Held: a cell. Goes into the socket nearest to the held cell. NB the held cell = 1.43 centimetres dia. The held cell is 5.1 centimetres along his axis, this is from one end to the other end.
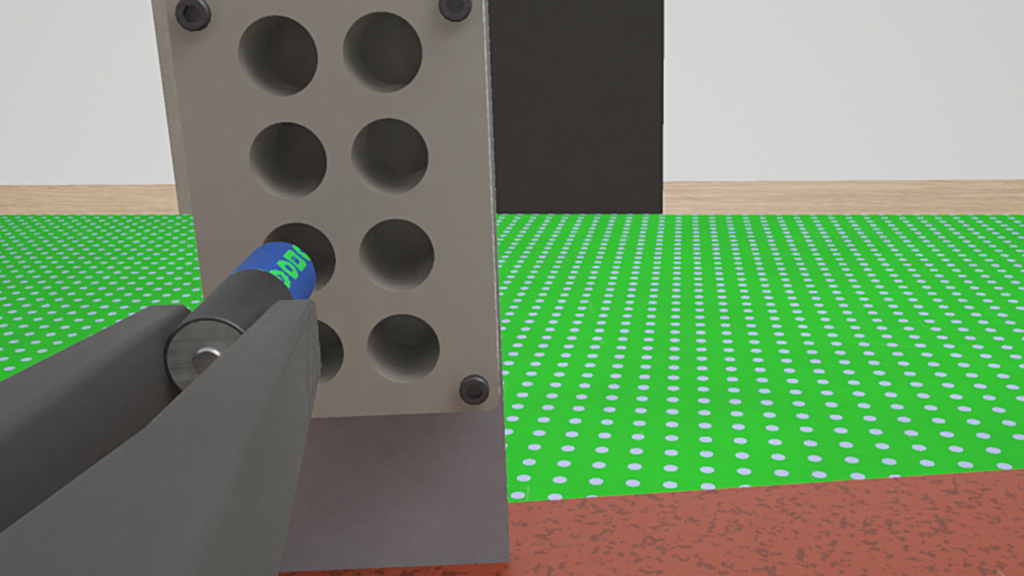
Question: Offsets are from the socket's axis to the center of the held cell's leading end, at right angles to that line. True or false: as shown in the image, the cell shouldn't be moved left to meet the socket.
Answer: True
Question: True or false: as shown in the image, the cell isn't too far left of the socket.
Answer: False
